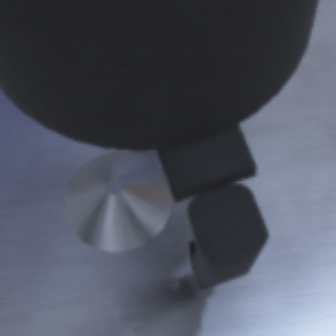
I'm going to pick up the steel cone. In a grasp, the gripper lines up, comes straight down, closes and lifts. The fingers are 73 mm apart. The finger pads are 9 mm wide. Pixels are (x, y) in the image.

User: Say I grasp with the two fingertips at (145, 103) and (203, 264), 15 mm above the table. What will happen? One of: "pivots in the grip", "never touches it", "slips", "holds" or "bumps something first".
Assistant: never touches it
